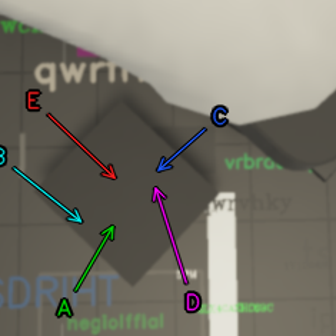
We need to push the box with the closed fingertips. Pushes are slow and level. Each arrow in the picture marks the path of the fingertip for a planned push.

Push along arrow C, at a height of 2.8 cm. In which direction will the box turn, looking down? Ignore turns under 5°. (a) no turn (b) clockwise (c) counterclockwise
a
